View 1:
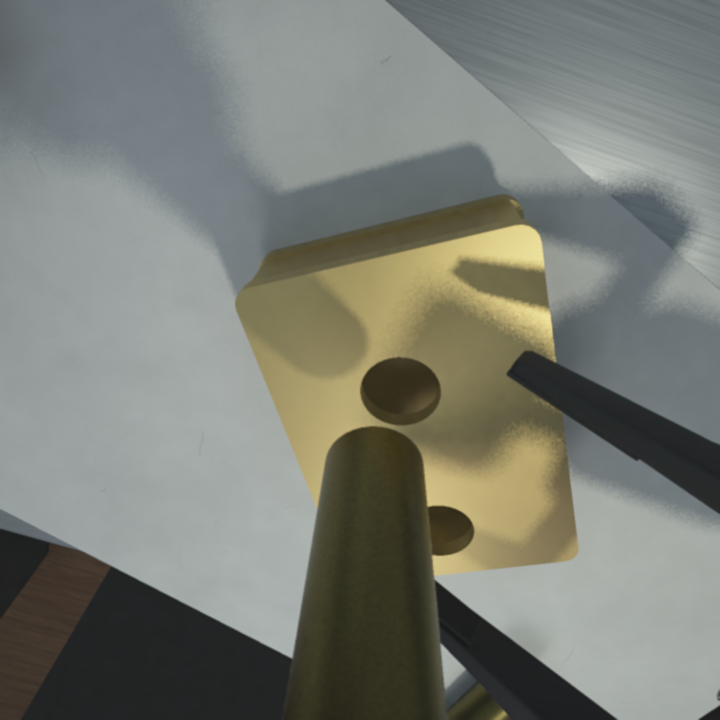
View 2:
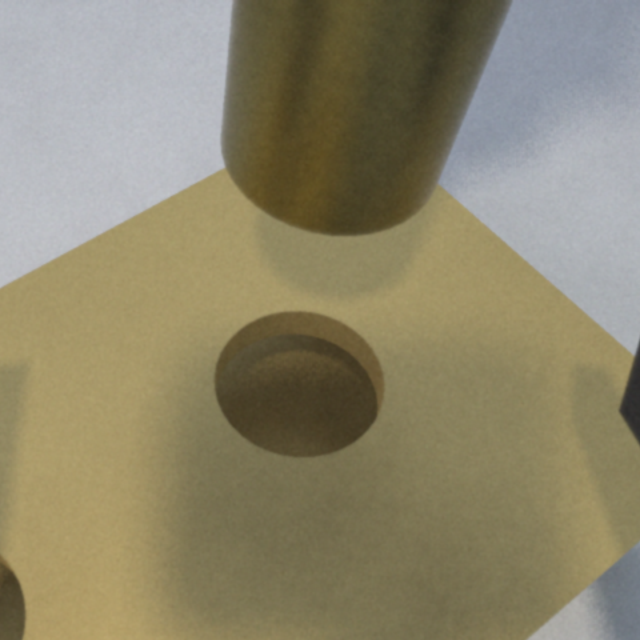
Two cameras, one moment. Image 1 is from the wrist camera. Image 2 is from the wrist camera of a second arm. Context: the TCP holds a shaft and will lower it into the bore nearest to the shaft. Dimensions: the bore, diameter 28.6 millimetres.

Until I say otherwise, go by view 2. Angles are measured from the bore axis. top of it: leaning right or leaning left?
right
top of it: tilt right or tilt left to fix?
left
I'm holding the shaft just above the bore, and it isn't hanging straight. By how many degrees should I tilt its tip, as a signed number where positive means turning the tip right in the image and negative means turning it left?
4°
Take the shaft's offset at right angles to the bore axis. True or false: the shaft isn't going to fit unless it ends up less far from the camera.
True
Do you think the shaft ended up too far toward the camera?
No
